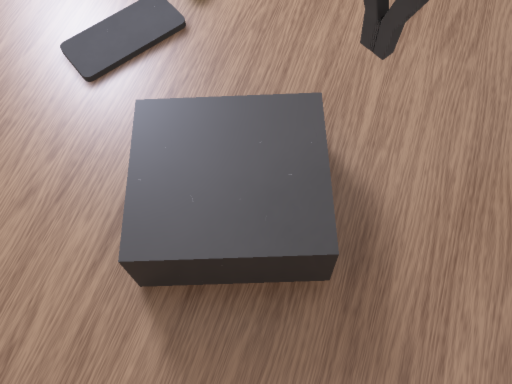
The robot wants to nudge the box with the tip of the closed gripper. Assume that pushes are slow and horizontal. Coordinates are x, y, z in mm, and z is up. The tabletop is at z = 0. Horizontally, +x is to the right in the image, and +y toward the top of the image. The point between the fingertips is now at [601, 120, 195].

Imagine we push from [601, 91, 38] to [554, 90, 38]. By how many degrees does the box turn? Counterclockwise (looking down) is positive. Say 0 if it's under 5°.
0
